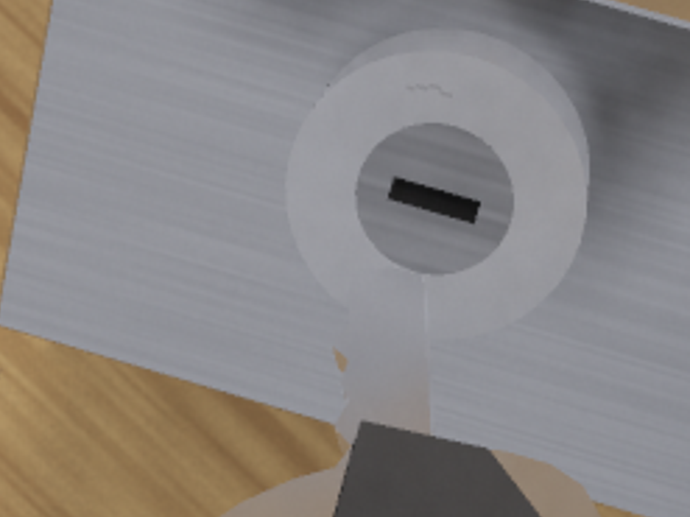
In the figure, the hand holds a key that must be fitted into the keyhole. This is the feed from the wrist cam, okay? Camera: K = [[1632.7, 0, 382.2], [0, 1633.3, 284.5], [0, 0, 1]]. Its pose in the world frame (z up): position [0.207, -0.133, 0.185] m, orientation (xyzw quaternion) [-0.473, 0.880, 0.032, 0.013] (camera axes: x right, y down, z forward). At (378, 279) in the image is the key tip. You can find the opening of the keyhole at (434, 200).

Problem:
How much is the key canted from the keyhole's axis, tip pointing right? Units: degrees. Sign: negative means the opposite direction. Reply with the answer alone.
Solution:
-8

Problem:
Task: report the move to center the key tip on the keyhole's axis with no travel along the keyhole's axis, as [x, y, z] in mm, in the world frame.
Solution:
[0.6, -4.3, 1.3]

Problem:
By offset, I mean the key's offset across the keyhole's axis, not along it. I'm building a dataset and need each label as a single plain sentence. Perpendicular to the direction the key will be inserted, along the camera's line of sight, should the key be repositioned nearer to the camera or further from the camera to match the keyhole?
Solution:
It should be repositioned nearer to the camera.

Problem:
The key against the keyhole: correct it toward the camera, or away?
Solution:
toward the camera

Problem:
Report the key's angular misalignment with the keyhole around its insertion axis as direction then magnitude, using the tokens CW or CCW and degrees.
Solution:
CCW 27

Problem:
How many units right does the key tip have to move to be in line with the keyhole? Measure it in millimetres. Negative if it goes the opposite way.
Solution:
1.9

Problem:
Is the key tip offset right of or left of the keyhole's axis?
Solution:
Left

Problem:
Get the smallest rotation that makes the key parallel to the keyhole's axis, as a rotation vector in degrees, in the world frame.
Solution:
[-5, 6, -3]

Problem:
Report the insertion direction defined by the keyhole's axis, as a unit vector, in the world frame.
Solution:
[0.22, -0.25, -0.94]

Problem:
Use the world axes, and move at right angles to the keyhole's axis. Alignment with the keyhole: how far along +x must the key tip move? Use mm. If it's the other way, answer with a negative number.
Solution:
0.6

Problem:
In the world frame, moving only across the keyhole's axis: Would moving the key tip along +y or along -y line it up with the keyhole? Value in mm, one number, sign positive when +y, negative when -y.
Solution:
-4.3

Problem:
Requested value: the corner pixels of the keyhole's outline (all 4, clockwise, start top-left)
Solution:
(393, 176), (481, 201), (474, 224), (387, 198)

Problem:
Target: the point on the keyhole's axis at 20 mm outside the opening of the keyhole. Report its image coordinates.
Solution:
(402, 287)

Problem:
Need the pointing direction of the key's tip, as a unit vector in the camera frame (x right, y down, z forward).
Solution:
[0.00, -0.40, 0.92]

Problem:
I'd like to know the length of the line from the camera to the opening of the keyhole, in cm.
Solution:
13.6 cm

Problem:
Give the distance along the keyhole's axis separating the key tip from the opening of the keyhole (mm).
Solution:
10.6 mm

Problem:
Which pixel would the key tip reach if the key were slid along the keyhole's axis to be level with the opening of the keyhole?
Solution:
(396, 234)

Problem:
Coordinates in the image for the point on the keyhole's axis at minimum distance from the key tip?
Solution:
(418, 243)
